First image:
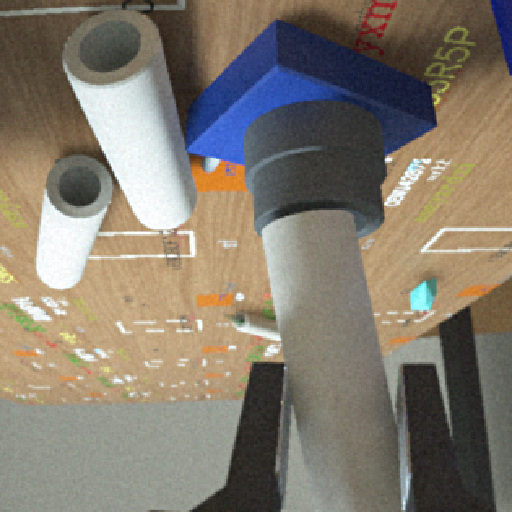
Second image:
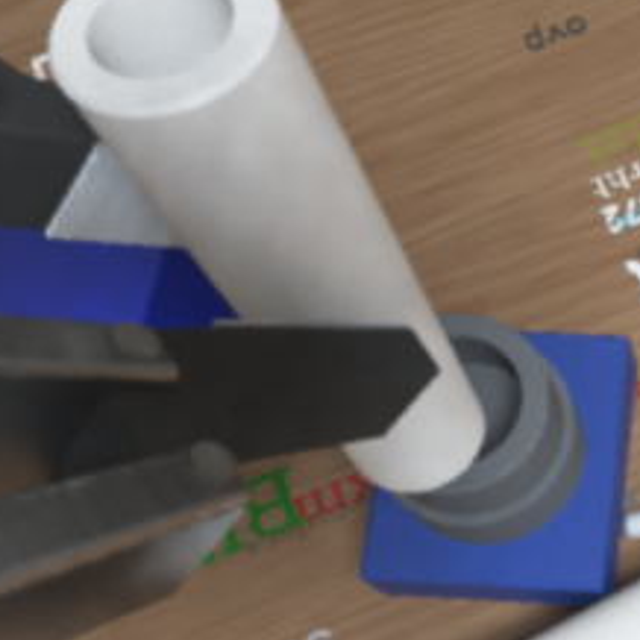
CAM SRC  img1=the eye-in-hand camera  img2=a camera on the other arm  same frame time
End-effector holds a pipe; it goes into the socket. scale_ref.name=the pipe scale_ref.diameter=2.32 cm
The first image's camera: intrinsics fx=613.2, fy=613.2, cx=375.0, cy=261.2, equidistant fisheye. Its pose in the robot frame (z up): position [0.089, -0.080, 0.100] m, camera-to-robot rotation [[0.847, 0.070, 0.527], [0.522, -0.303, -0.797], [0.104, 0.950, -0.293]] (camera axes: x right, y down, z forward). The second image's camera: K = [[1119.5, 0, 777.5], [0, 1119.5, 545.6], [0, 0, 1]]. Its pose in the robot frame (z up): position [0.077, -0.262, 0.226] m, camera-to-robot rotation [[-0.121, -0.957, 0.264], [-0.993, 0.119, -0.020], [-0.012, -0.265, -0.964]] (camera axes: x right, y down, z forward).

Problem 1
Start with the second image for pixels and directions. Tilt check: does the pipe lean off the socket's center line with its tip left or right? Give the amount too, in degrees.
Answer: 0°
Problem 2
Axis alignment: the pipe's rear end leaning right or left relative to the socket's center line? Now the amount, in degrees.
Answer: 0°
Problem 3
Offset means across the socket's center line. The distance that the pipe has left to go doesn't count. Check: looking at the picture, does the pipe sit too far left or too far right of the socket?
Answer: Too far left
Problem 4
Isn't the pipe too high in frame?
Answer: No
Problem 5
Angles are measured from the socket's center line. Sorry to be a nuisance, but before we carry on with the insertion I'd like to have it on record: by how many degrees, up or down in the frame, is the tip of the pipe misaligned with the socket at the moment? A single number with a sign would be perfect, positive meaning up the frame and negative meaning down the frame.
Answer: -7°
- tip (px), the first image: [307, 225]
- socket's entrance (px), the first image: [319, 226]
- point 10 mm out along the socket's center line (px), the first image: [322, 262]
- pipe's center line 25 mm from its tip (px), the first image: [326, 324]
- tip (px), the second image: [417, 431]
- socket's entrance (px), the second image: [451, 400]
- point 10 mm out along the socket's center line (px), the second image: [434, 377]
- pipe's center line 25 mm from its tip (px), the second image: [367, 352]
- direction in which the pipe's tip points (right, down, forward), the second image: [0.01, 0.39, 0.92]
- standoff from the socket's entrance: 2.7 mm
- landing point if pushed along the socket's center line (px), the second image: [422, 437]
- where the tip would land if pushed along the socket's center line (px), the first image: [307, 215]
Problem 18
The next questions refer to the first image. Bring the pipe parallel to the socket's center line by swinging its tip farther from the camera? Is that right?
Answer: yes
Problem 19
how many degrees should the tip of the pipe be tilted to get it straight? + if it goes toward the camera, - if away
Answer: -4°
